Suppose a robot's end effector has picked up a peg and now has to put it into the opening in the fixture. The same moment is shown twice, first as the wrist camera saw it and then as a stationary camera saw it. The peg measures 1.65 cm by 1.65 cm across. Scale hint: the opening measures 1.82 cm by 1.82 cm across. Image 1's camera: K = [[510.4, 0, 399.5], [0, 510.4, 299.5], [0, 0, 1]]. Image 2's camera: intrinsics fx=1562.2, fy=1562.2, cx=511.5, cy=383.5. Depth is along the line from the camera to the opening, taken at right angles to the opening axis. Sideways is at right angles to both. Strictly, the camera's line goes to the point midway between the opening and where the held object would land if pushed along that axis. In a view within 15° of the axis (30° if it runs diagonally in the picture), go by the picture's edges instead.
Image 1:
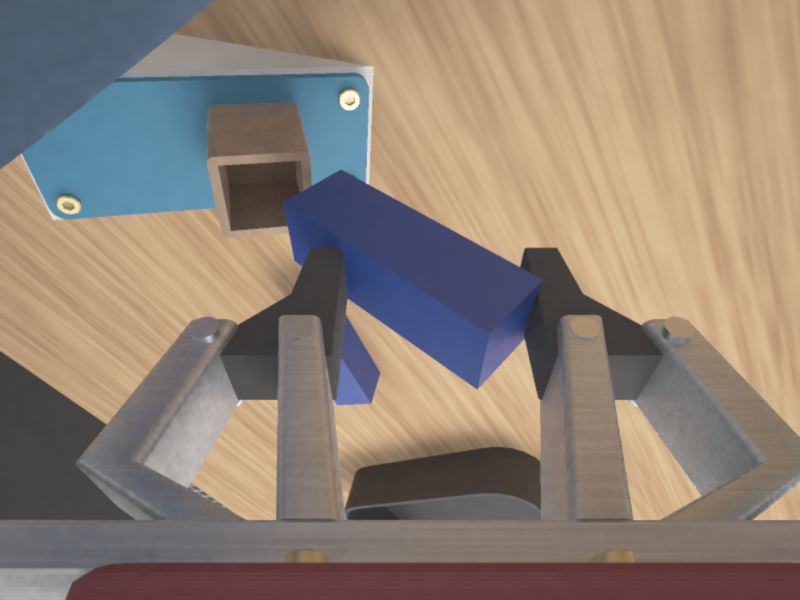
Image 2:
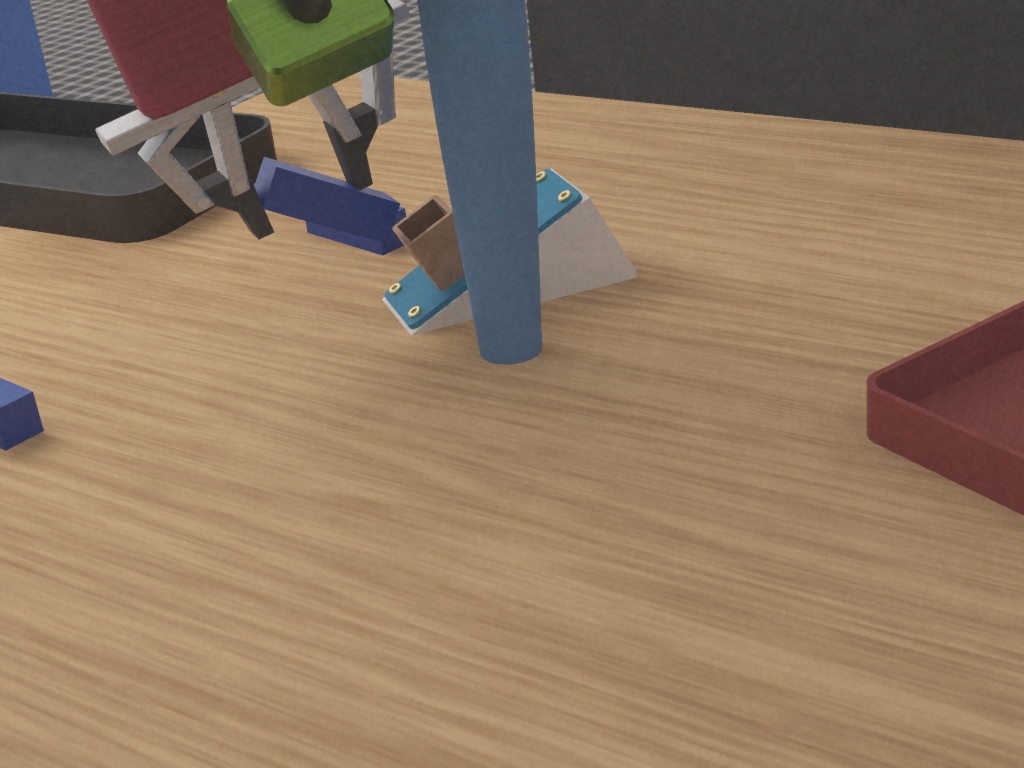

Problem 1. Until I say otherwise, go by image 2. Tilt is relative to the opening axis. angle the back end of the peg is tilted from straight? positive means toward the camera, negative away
+4°
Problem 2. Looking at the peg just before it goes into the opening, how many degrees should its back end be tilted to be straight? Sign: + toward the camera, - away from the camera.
-4°
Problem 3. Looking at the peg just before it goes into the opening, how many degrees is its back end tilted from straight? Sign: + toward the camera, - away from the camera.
+4°
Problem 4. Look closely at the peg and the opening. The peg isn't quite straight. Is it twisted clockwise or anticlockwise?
anticlockwise
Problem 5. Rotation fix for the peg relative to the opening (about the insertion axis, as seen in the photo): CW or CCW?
CW
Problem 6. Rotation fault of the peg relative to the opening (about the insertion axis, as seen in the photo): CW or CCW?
CCW
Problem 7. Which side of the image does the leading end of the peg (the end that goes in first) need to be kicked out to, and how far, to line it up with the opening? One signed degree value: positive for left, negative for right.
34°
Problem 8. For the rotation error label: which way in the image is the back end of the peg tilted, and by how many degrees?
Left, 34°
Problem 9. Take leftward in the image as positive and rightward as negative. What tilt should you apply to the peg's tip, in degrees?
34°
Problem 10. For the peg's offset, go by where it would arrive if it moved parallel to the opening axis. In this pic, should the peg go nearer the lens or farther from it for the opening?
Farther
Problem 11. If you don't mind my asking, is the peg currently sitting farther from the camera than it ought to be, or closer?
closer
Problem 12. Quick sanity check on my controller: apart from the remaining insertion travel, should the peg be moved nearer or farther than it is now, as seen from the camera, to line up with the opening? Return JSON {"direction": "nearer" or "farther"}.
{"direction": "farther"}
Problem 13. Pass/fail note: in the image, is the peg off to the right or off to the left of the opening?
Off to the left
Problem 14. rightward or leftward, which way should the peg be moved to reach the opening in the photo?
rightward
